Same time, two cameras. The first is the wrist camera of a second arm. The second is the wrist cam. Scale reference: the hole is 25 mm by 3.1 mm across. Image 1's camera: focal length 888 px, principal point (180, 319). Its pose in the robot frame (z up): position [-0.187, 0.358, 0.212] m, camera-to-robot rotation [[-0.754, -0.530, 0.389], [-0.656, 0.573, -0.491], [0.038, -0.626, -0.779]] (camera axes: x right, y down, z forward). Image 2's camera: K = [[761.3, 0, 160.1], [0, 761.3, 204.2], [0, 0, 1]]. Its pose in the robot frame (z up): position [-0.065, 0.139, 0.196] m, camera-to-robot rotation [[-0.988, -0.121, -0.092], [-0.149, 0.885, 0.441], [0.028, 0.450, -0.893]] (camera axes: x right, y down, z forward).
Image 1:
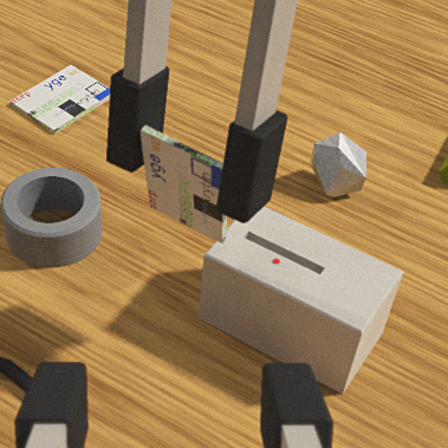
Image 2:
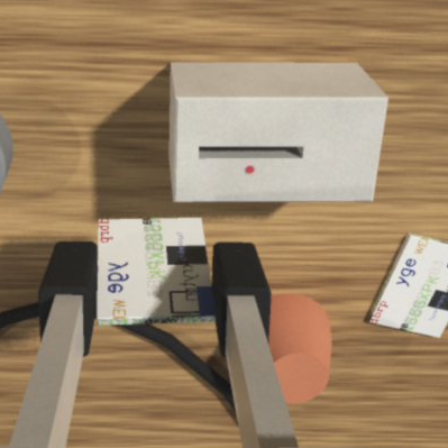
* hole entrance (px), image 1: (283, 252)
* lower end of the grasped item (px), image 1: (187, 222)
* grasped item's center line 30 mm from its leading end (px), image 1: (183, 152)
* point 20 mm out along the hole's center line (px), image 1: (293, 201)
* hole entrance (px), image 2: (251, 152)
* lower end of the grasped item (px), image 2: (150, 221)
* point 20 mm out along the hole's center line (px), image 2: (263, 188)
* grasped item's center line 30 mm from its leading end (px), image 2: (156, 313)
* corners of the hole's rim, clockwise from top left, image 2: (198, 146), (303, 146), (302, 158), (198, 158)
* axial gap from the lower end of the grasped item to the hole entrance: 9 mm
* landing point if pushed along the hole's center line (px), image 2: (149, 204)
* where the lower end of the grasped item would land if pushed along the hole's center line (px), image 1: (186, 245)
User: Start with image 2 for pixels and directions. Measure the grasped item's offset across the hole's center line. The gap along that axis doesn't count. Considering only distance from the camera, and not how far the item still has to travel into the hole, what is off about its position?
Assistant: It is too far from the camera
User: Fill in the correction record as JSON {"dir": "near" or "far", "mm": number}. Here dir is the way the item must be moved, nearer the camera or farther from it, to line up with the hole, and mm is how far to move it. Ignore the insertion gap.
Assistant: {"dir": "near", "mm": 9}
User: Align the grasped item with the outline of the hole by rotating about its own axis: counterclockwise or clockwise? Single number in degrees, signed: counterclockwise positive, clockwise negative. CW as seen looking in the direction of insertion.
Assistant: 0.0
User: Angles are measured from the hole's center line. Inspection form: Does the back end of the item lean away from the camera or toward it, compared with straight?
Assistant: The back end leans 10.7° away from the camera.
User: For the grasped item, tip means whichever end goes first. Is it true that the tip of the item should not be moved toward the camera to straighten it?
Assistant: Yes
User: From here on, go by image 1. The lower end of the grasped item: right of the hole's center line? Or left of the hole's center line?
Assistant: left
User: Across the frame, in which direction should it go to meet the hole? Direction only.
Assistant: right
